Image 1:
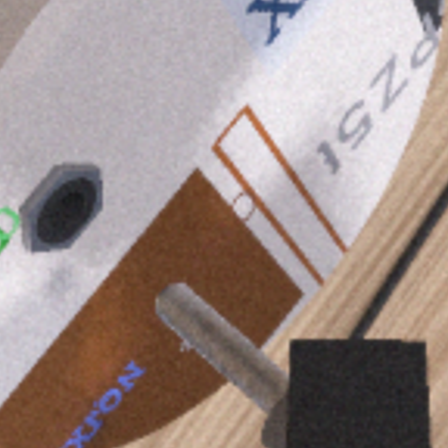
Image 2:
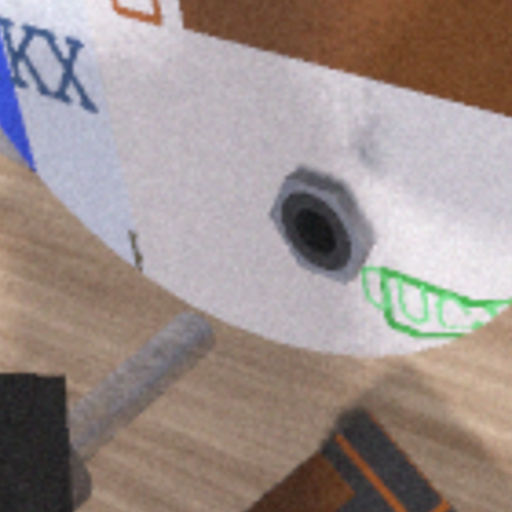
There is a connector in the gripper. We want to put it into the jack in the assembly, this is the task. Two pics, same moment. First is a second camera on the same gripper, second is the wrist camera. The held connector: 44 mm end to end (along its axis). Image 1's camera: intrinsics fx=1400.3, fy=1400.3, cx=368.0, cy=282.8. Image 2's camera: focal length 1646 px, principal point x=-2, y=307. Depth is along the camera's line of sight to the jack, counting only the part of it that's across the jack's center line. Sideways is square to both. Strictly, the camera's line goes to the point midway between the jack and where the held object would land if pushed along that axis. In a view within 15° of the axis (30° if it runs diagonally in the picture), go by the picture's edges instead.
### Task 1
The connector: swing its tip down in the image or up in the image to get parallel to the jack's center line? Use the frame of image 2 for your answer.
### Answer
Down
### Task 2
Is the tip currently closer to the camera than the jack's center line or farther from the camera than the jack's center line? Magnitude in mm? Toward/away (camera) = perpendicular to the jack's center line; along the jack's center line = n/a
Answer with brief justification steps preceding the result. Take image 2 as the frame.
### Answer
Image 2: tip at x=200, y=327, jack at x=315, y=231
Image 1: tip at x=166, y=296, jack at x=66, y=211
Let g be the gap along the axis, d the offset away from image 2's camera, and s the offset downward in image 2
s ≈ 0.7 mm
In image 2 it looks 12.2 mm out along the axis: 0.81 g + 0.58 d = 12.2
In image 1 it looks 12.4 mm out along the axis: 0.83 g - 0.36 d - 0.42 s = 12.4
Solving: g = 15.2 mm, d = -0.2 mm
Answer: Closer, 0.2 mm
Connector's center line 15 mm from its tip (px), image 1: x=272, y=390
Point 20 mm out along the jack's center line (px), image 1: x=208, y=319
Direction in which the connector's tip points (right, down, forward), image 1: [-0.71, -0.57, 0.42]
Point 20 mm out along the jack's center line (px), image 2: x=152, y=352
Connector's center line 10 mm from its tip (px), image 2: x=120, y=398
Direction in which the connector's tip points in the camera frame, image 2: [0.70, -0.55, 0.45]
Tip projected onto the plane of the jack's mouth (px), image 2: x=322, y=236
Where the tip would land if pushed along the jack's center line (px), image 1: x=61, y=215
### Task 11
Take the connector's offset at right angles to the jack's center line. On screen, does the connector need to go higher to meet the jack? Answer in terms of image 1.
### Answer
Yes
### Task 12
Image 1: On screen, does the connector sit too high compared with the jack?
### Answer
No
